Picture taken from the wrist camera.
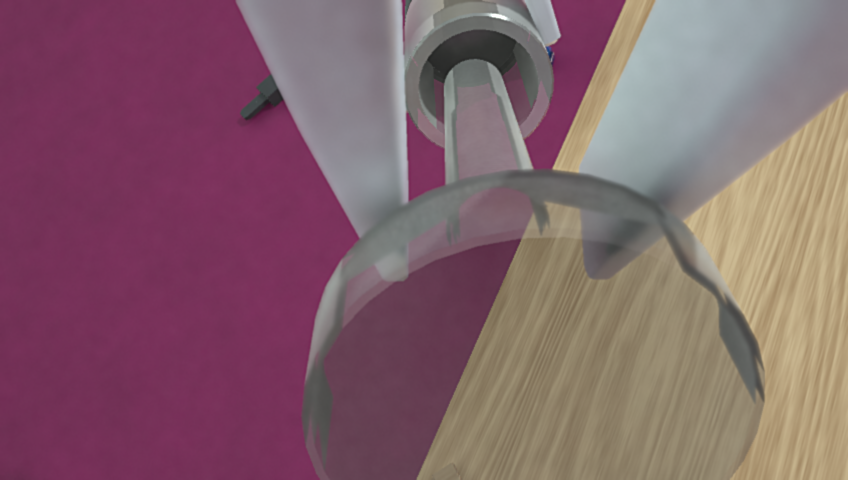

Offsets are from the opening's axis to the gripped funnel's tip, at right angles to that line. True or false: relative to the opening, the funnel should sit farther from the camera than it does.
True

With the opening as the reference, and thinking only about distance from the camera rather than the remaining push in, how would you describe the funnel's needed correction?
Further from the camera

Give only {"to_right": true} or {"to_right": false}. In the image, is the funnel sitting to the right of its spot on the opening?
{"to_right": false}

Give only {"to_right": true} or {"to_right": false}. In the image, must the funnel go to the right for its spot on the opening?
{"to_right": true}
